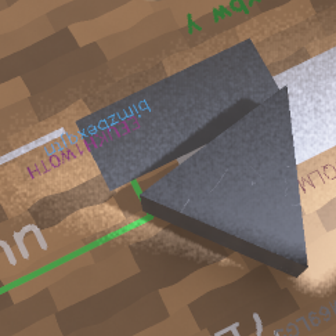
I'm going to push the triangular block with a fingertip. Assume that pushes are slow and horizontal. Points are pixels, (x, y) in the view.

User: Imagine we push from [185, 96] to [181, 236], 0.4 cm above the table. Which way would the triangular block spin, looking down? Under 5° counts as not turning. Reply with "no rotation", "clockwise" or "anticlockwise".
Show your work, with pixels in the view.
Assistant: In the view, it goes mostly down.
The center of mass is at [241, 189]. Projected to the push's height, it's at [240, 195].
The push's line passes left of the center of mass.
Pushing down, left of the center of mass, turns it counterclockwise.
Answer: anticlockwise
